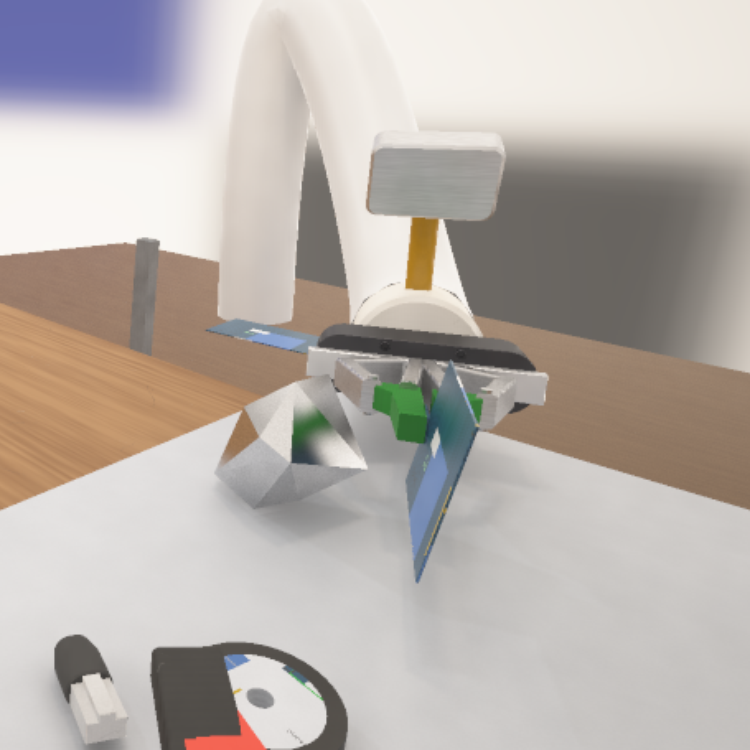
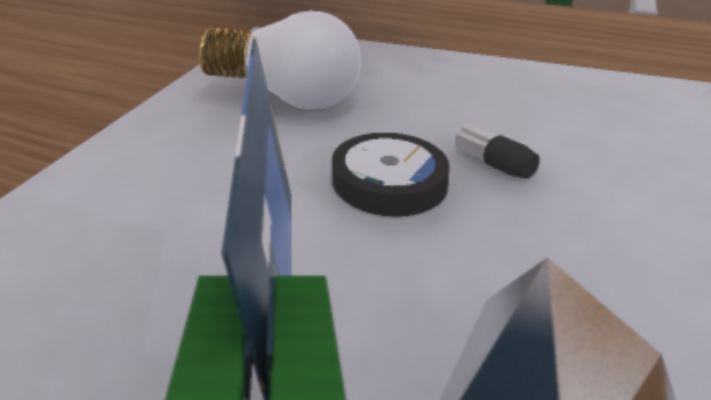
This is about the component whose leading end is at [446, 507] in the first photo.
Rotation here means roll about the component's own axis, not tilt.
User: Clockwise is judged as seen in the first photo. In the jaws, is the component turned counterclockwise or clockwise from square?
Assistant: clockwise

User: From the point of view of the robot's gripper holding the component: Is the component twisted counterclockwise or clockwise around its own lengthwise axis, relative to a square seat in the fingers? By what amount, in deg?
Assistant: counterclockwise, 11°

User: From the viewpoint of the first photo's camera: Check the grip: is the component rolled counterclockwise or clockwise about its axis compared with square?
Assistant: clockwise

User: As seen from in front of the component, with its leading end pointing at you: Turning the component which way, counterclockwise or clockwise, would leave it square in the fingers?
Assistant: counterclockwise
